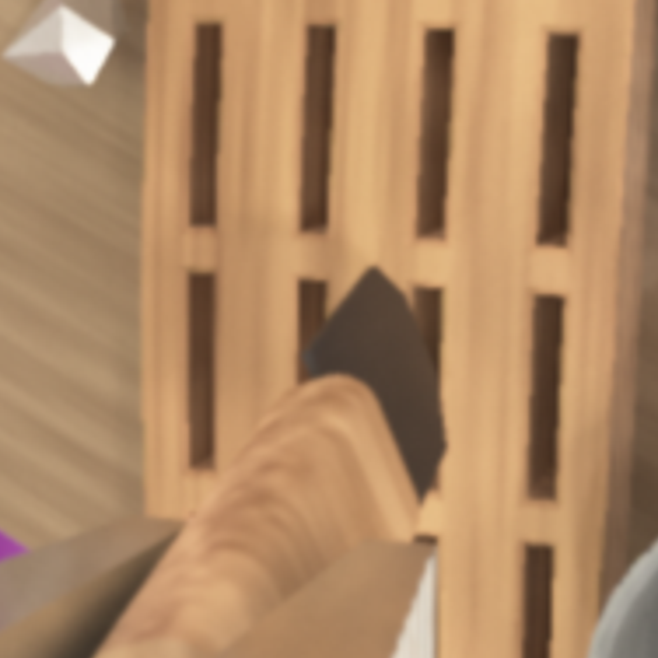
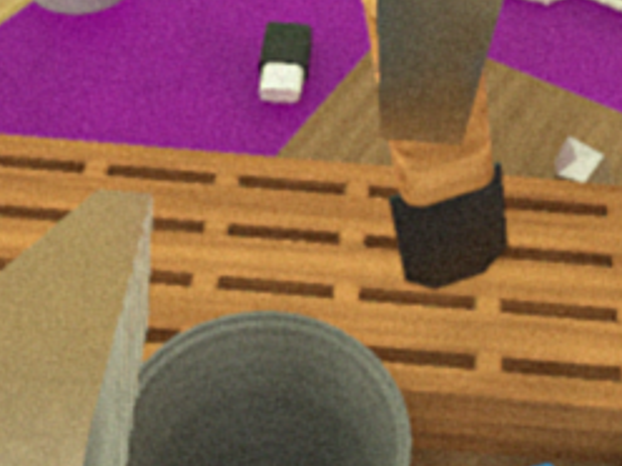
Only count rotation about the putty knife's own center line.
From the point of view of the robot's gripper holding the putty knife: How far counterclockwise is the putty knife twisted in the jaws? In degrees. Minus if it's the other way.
20
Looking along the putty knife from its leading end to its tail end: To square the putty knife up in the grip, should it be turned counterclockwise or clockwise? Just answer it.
Counterclockwise
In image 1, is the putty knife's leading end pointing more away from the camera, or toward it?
Away
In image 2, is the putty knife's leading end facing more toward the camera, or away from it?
Away
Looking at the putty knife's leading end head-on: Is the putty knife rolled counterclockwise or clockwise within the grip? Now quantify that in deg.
Clockwise, 20 degrees
